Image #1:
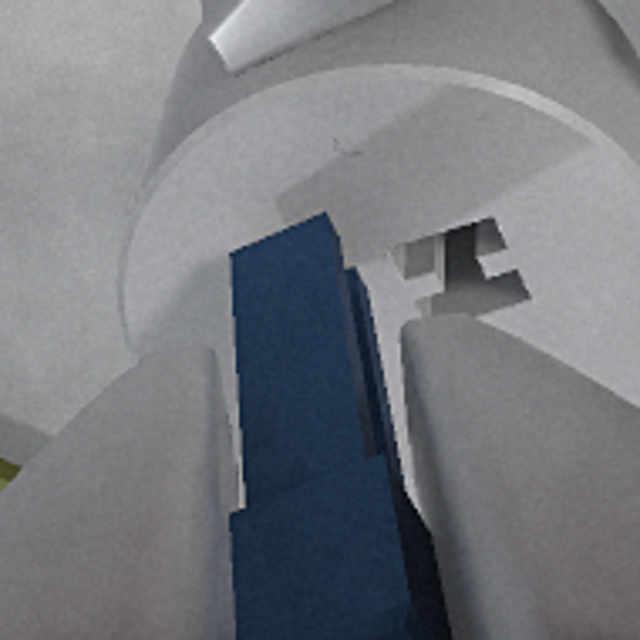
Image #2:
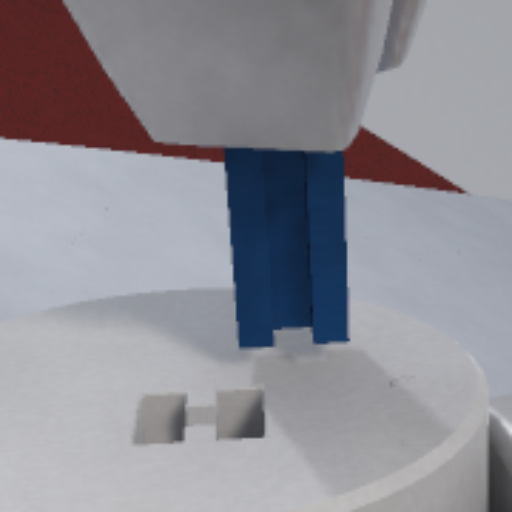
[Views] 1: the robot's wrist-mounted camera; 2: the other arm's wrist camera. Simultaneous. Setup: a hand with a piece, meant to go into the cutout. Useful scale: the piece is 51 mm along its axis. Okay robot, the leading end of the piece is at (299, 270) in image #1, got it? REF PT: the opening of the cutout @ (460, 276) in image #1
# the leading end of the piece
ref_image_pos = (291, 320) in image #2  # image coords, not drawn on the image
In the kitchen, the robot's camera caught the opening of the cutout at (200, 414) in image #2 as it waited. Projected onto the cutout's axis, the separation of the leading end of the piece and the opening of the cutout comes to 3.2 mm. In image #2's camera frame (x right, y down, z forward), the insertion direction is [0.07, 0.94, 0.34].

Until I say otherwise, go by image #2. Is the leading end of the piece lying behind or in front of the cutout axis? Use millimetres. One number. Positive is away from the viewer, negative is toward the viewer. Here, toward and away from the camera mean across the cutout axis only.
12
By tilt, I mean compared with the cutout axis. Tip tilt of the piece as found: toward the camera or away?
As found, the tip is tilted 10° away from the camera.
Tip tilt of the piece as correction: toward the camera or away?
As correction, the tip should be tilted 10° toward the camera.
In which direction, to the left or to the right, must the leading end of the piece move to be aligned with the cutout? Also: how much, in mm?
8 mm left
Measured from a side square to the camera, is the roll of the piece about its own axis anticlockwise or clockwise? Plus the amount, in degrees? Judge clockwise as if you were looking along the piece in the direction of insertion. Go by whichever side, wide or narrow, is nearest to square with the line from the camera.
2° anticlockwise
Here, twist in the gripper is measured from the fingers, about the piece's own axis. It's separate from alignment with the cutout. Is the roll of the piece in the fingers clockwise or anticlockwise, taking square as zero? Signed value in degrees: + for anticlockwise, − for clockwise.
19
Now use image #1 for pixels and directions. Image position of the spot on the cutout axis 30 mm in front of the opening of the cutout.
(459, 509)
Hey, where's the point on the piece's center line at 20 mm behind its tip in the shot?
(316, 407)
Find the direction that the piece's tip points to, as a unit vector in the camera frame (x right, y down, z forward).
[-0.11, -0.55, 0.83]
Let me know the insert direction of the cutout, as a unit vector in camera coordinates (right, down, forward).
[0.04, -0.60, 0.80]
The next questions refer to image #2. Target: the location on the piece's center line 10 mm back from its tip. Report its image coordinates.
(285, 218)
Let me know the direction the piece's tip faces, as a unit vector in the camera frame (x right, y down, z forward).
[0.08, 0.87, 0.49]
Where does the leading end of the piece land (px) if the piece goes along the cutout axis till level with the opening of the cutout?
(293, 353)
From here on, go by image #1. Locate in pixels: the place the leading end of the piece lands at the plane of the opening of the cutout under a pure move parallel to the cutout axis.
(302, 249)
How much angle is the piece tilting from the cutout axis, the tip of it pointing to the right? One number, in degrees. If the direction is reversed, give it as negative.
-9
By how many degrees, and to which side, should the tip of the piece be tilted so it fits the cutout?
9° to the right
